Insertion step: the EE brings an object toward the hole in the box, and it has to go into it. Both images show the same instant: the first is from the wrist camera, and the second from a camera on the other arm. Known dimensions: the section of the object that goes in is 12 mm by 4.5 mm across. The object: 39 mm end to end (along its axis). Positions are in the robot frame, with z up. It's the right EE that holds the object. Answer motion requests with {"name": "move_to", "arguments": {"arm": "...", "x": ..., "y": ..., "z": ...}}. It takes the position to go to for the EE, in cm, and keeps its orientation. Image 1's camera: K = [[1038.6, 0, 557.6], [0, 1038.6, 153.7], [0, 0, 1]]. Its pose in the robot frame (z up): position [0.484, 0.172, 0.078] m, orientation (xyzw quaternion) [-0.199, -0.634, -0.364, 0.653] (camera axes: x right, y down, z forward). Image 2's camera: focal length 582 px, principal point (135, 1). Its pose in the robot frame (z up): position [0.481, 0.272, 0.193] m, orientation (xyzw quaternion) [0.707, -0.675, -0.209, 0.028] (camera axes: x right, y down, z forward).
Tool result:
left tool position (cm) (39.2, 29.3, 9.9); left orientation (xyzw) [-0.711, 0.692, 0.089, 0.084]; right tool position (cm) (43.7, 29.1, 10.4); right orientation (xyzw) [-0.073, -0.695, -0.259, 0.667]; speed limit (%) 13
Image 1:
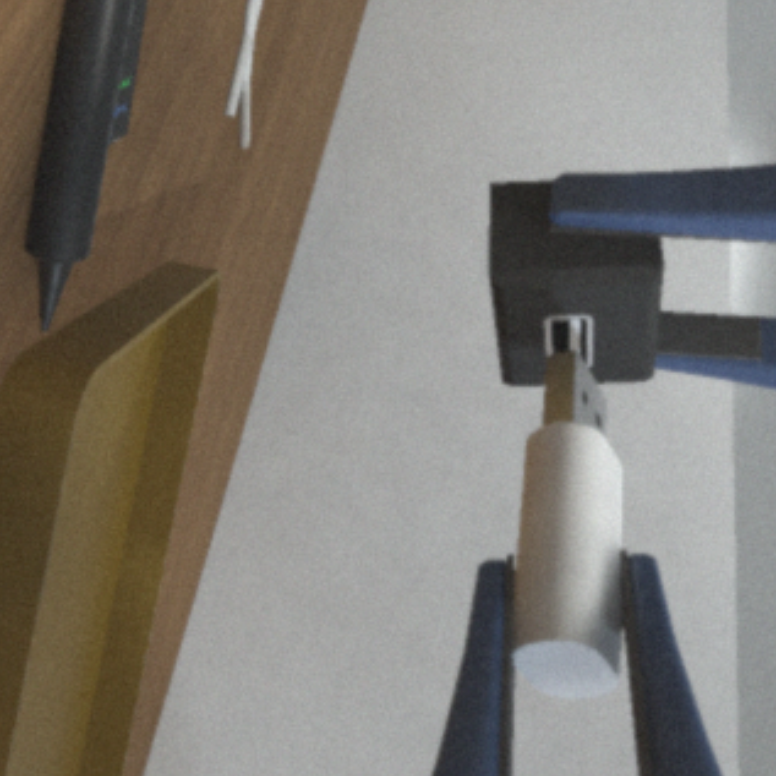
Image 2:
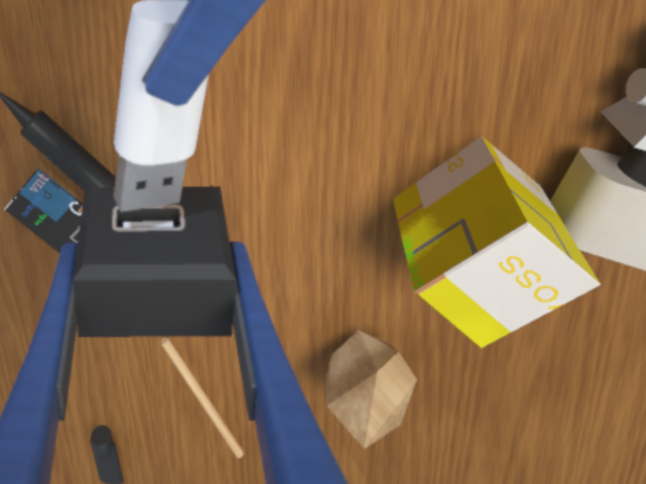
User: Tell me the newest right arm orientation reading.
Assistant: [-0.073, -0.695, -0.259, 0.667]
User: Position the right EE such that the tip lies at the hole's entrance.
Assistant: {"name": "move_to", "arguments": {"arm": "right", "x": 43.2, "y": 29.1, "z": 10.3}}
